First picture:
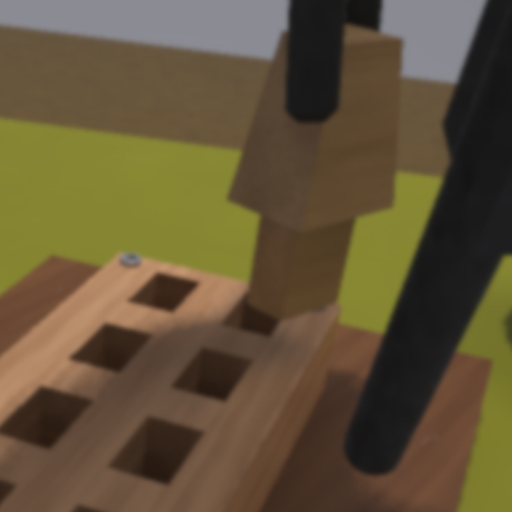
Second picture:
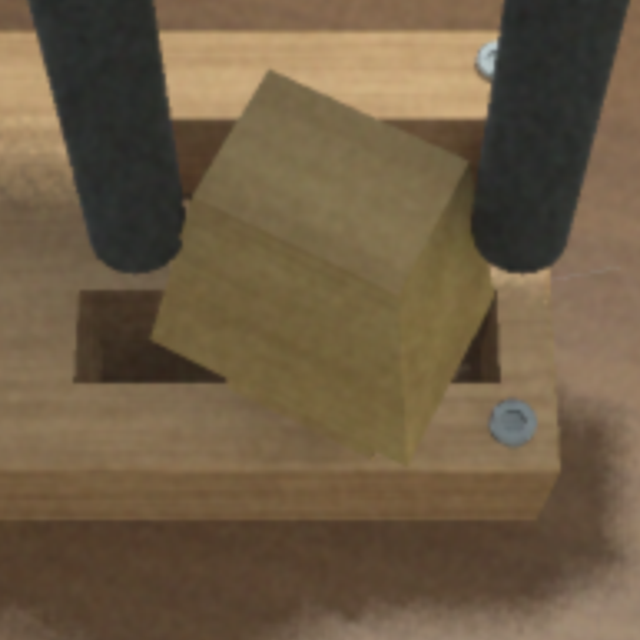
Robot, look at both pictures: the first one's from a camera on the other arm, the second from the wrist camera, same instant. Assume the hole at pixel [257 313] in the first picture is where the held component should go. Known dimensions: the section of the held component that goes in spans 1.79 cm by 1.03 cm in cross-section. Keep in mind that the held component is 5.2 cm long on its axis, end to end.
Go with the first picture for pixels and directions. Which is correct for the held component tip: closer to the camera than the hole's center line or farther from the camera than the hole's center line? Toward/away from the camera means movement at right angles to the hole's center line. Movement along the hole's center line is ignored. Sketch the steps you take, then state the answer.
The first picture: lower end at [291, 303], hole at [257, 313]
The second picture: lower end at [320, 387], hole at [418, 335]
Let g be the gap along the axis, d the offset away from the first picture's camera, and s the offset to the right in the first picture
s ≈ 7.2 mm
In the first picture it looks 3.1 mm out along the axis: 0.9 g + 0.43 d - 0.01 s = 3.1
In the second picture it looks -10.0 mm across the axis (right is positive): 0.93 d + 0.36 s = -10.0
Solving: g = 10.0 mm, d = -13.5 mm
Final answer: closer
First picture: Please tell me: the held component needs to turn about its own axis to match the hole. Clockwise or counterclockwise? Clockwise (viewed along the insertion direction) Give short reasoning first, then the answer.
Across its lower end, its midline runs from [275, 295] to [309, 312]
Matched to the hole, that would run from [269, 298] to [314, 308]
So it's rolled about 27° clockwise
Final answer: counterclockwise
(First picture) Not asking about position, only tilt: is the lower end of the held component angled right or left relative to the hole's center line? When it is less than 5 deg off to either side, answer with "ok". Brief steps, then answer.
Lower end at [291, 303]
30 mm back along its center line: [319, 160]
If it were straight, that would be at [318, 161]
The difference has a component of 0.7 px right
At about 5.18 px/mm, that's 0.7 / 5.18 = 0.1 mm
Its top leans asin(0.1 / 30) = 0° that way
Final answer: ok
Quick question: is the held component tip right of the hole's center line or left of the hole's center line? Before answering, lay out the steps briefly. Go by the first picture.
Lower end at [291, 303], hole at [257, 313]
Gap along the axis ≈ 9.9 mm
Pushed straight in, it lands at [284, 345]
Its miss has a component of 32.0 px right
Scale that way ≈ 4.42 px/mm
Offset = 32.0 / 4.42 = 7.2 mm
Final answer: right
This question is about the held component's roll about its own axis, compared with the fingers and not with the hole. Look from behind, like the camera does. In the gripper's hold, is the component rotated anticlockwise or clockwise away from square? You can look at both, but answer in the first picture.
It's rotated clockwise by 27 degrees.
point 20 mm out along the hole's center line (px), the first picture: [270, 230]
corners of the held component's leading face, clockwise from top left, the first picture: [248, 304], [301, 287], [334, 303], [281, 321]
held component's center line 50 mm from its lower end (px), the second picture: [331, 190]
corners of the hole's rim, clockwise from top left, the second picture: [337, 289], [496, 289], [500, 382], [337, 382]
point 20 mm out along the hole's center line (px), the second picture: [427, 270]
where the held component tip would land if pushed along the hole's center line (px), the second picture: [320, 414]
